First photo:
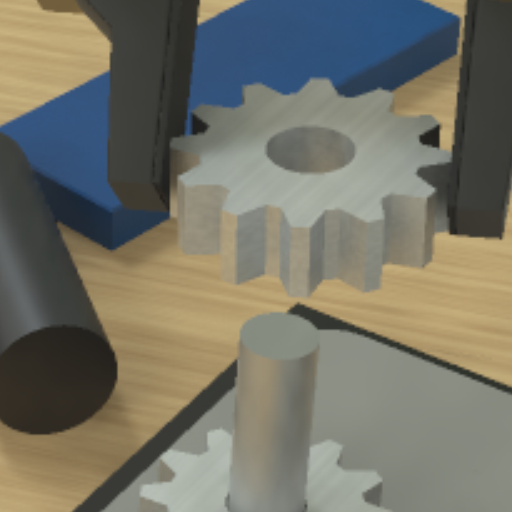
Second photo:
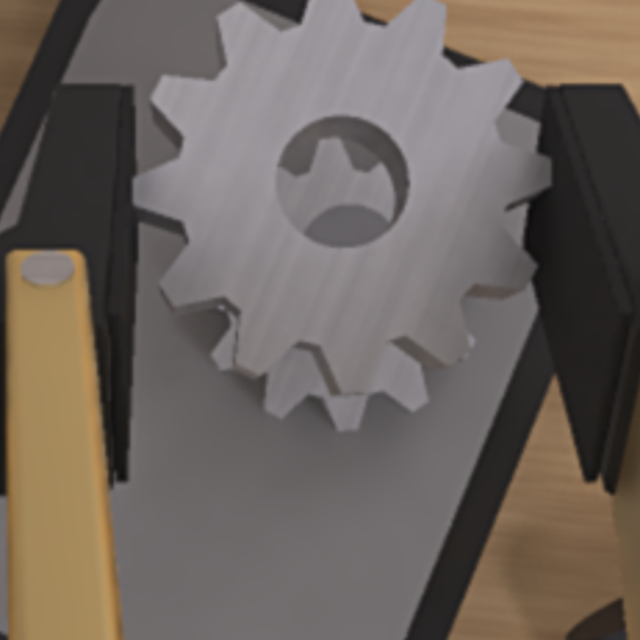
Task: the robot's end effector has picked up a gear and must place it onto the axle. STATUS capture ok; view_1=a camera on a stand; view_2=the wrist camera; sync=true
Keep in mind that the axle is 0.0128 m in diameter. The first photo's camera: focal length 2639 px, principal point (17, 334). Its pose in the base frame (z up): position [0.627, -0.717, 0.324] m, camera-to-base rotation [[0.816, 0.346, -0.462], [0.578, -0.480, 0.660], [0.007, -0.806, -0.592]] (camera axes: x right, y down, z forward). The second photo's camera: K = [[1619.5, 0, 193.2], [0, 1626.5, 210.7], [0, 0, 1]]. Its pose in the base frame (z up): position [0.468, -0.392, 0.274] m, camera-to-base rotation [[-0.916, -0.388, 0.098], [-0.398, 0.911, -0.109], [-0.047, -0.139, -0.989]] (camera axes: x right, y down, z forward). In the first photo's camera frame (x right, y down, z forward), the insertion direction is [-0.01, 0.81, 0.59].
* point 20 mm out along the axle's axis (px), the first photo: (288, 231)
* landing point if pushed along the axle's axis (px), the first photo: (297, 350)
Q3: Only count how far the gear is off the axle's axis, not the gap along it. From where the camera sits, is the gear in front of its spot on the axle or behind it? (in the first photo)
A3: in front
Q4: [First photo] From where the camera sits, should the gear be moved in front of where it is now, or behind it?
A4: behind
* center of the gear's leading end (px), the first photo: (308, 218)
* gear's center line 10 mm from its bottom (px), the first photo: (310, 162)
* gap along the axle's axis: 25.0 mm
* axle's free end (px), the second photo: (350, 255)
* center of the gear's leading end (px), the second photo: (332, 199)
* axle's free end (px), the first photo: (279, 335)
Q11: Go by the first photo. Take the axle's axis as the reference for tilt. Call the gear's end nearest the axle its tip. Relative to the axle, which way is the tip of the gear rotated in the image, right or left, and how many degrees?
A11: Right, 3 degrees
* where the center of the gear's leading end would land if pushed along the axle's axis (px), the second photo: (324, 229)
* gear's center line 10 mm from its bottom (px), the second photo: (340, 185)
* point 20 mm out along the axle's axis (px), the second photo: (359, 235)
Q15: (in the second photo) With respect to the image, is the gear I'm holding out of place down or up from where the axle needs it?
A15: up
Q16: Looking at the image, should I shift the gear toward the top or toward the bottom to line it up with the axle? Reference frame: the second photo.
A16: Shift it toward the bottom of the image.
